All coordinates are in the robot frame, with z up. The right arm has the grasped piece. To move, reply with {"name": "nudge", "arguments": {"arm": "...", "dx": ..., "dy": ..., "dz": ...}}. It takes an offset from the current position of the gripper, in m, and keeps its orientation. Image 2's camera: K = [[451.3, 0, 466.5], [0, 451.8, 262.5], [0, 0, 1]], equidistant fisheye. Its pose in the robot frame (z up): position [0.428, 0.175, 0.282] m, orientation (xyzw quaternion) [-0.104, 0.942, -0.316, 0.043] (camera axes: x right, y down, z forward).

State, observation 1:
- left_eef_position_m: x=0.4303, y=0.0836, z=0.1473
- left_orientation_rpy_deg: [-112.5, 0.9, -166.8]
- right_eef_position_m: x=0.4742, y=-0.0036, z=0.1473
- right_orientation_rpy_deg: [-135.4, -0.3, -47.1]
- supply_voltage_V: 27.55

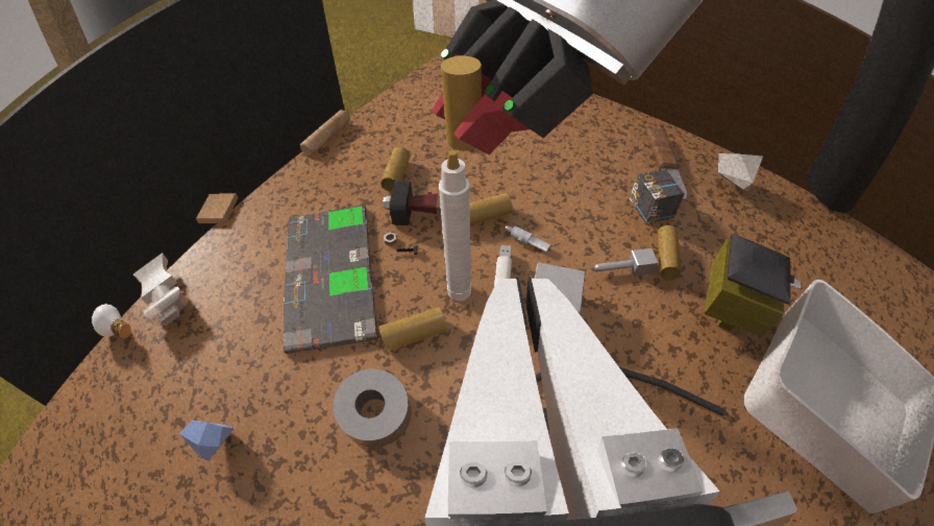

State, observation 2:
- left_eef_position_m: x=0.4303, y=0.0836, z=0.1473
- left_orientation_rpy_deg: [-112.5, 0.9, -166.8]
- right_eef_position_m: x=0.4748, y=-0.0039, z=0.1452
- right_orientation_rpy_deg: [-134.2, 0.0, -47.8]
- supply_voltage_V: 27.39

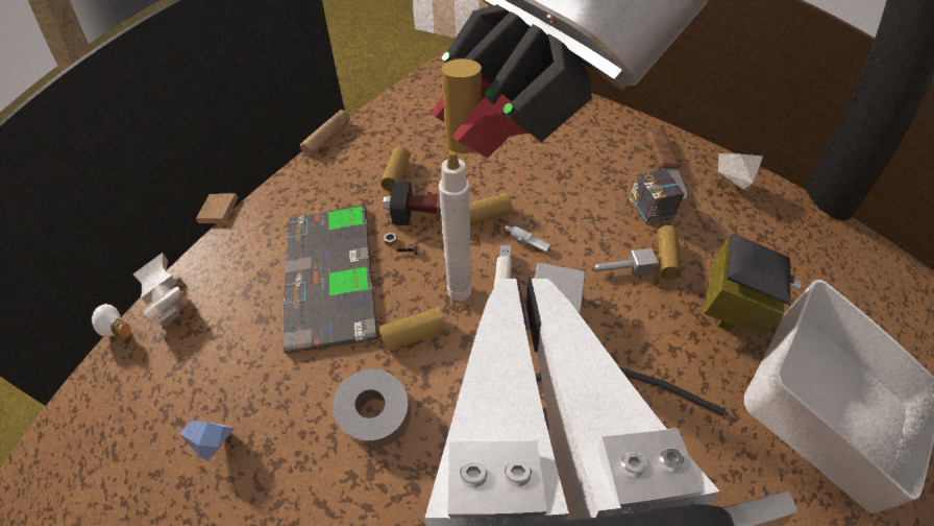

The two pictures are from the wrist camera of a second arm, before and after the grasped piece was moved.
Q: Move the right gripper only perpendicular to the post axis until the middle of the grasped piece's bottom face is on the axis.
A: {"name": "nudge", "arguments": {"arm": "right", "dx": 0.0061, "dy": 0.0000, "dz": 0.0000}}

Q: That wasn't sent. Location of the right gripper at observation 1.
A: x=0.4742, y=-0.0036, z=0.1473

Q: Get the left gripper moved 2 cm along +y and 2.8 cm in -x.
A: {"name": "nudge", "arguments": {"arm": "left", "dx": -0.0280, "dy": 0.0200, "dz": 0.0000}}
